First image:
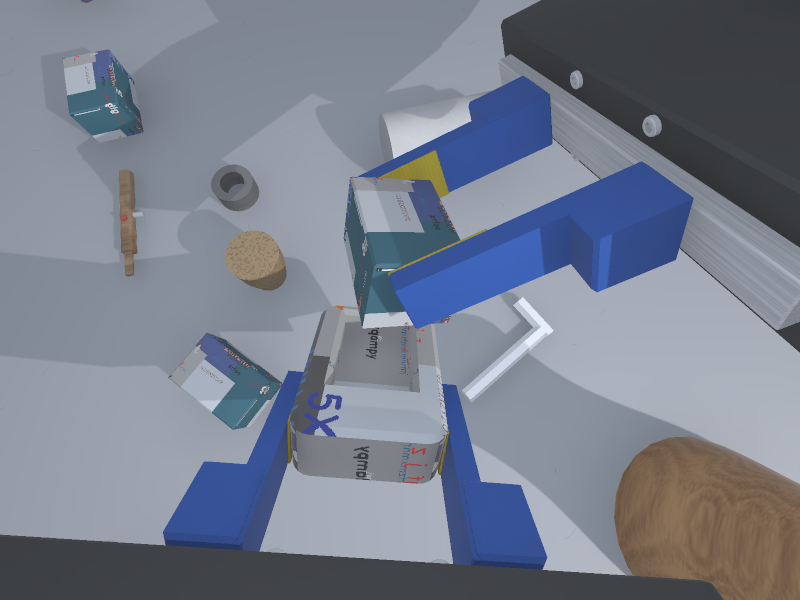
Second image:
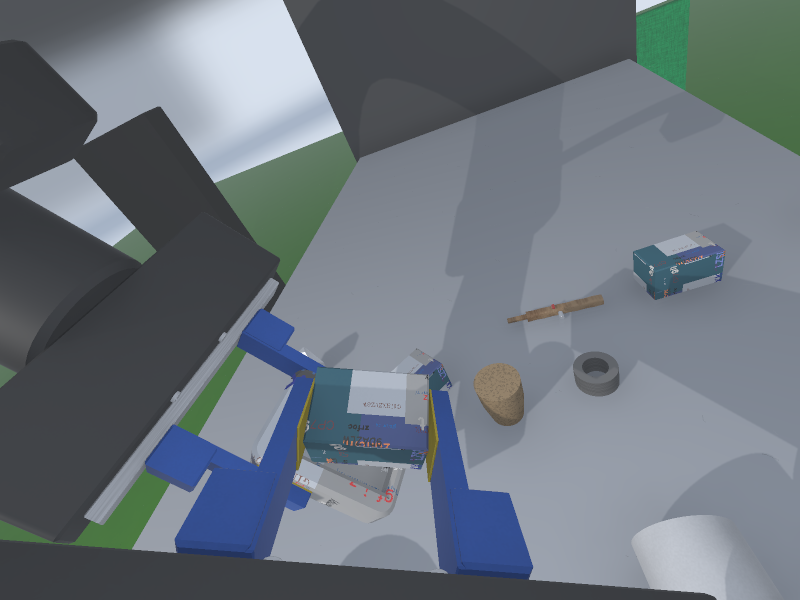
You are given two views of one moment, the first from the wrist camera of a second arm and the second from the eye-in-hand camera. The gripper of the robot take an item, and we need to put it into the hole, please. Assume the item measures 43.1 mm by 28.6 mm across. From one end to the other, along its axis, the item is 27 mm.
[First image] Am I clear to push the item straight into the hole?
No. Tilt the item's rear end 5° to the left and 15° further from the camera, pivoting on its leading end. Twist it 16° clockwise, as seen from its rear end. Shift the item 3.3 mm to the left. Then slide it straight in.
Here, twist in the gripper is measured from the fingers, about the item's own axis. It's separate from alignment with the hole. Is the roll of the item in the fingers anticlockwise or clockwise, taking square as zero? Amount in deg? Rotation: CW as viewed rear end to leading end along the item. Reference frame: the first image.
0°
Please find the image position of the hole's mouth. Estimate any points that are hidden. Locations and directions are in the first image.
(375, 344)
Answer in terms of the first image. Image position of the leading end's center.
(391, 279)
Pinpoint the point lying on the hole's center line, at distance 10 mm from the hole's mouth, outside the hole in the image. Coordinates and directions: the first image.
(377, 324)
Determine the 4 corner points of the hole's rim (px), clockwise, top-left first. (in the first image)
(345, 311), (411, 317), (414, 387), (330, 380)
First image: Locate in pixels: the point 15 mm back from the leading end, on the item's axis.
(399, 246)
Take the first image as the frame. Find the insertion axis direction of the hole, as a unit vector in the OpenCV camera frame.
[-0.10, 0.84, 0.53]
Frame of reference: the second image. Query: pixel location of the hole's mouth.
(356, 443)
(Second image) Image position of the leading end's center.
(370, 430)
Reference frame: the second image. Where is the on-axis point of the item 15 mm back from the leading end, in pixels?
(369, 417)
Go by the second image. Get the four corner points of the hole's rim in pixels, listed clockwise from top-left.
(327, 398), (405, 434), (386, 492), (301, 453)
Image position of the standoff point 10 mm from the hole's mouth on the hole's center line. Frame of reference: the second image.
(361, 437)
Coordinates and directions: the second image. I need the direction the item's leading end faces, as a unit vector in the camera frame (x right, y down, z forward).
[-0.05, 0.60, 0.80]
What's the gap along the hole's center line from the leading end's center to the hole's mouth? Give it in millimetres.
30.4 mm
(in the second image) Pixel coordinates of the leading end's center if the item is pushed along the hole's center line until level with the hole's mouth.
(352, 449)
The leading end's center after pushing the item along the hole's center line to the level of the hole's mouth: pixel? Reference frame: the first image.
(384, 346)
